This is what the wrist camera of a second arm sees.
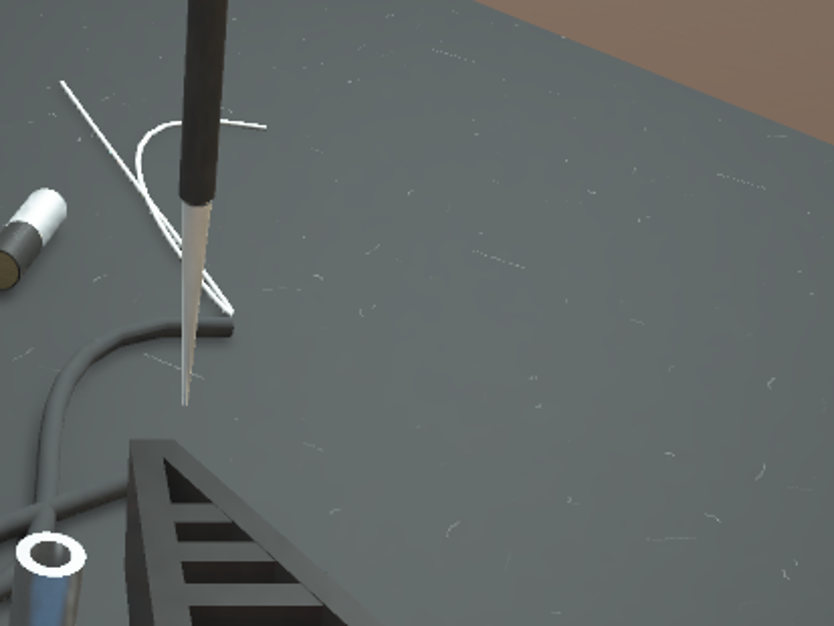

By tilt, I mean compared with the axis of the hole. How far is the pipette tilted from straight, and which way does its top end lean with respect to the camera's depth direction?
6.8 degrees, top end toward the camera
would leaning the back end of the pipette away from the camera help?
yes
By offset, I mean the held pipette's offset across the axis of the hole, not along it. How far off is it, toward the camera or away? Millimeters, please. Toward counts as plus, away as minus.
-40 mm
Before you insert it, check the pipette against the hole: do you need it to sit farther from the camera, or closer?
Closer
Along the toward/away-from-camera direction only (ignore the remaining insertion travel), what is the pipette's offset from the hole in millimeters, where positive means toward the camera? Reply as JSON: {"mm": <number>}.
{"mm": -40}
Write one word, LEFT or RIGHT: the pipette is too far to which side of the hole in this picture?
RIGHT
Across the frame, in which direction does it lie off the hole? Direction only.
right
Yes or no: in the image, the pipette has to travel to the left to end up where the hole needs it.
Yes
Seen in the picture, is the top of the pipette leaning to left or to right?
left
